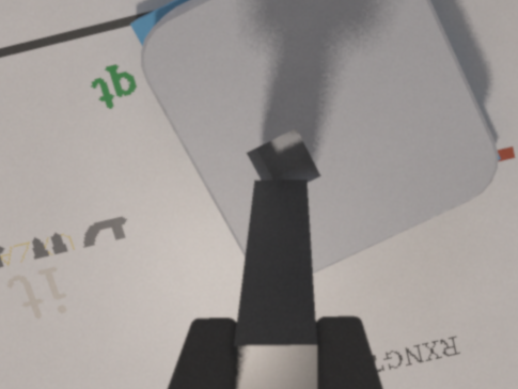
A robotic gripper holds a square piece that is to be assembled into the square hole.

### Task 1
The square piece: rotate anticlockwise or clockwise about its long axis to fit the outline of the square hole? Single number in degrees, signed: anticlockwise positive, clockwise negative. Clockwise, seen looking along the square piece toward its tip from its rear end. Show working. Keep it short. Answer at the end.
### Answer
Across its tip, its midline runs from (254, 204) to (307, 204)
Matched to the square hole, that would run from (257, 215) to (304, 193)
So it's rolled about 26° clockwise
=> 26
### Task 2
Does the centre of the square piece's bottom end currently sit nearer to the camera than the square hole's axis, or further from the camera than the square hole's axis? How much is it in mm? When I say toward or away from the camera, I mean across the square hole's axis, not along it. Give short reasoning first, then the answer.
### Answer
Tip at (281, 204), square hole at (283, 164)
Gap along the axis ≈ 15.5 mm
Pushed straight in, it lands at (281, 183)
Its miss has a component of 18.6 px further from the camera
Scale that way ≈ 3.71 px/mm
Offset = 18.6 / 3.71 = 5.0 mm
=> Further, 5.0 mm
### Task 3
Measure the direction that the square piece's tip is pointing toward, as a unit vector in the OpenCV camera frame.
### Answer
[-0.02, -0.25, 0.97]
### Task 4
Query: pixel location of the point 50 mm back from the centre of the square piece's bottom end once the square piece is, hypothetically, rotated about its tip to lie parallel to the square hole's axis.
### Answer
(278, 303)
